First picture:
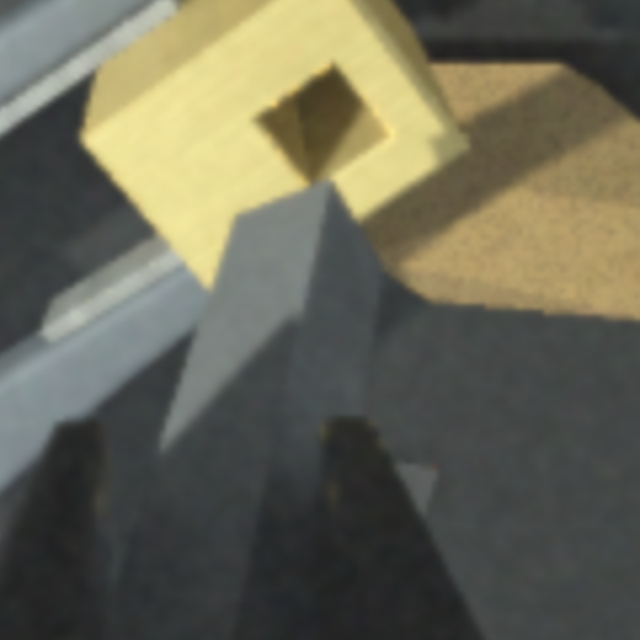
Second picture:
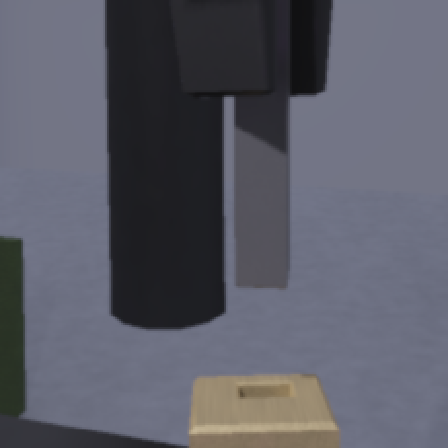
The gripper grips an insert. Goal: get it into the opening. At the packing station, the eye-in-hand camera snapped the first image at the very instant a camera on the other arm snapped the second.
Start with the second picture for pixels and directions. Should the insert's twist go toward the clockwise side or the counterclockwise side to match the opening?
counterclockwise
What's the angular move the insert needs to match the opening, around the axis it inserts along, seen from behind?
7.4 degrees counterclockwise
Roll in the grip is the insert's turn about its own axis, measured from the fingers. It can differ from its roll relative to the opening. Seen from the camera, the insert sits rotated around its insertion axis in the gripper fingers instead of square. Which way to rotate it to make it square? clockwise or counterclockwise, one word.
clockwise
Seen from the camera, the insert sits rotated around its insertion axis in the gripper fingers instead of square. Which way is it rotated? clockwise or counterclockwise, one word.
counterclockwise
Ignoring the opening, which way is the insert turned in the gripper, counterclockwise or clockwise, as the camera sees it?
It's turned counterclockwise in the gripper.
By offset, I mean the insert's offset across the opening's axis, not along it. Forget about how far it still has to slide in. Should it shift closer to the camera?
No
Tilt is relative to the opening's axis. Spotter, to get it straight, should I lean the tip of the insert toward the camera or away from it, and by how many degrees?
Toward the camera, 14.6°
